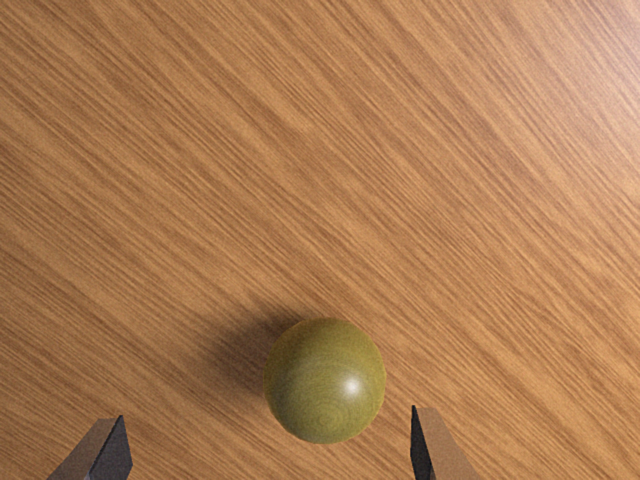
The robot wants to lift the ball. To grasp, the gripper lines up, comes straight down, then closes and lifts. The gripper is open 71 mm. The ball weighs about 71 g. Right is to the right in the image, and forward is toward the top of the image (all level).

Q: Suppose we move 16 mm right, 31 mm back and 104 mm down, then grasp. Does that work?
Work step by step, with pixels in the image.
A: Open fingertips: (247, 333) and (401, 328)
Their height above the table: 38 mm
Way in: clear.
The fingers overlap it by 11 mm from their tips.
They only catch its edge, so the first finger pushes it aside.
Answer: No
